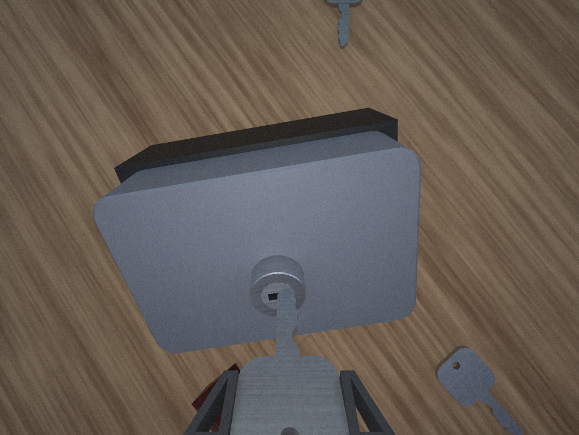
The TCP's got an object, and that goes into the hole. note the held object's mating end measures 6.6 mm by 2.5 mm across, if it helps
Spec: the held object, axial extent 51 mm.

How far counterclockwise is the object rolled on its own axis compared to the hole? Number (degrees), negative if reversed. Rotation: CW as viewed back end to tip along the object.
-9

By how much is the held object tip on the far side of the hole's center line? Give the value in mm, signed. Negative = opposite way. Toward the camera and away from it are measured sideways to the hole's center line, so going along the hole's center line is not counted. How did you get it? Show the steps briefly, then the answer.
Tip at (287, 291), hole at (278, 295)
Gap along the axis ≈ 7.8 mm
Pushed straight in, it lands at (286, 277)
Its miss has a component of 18.3 px towards the camera
Scale that way ≈ 2.15 px/mm
Offset = 18.3 / 2.15 = 8.5 mm
Answer: -8.5
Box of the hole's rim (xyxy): [267, 291, 288, 300]
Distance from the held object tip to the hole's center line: 9.2 mm
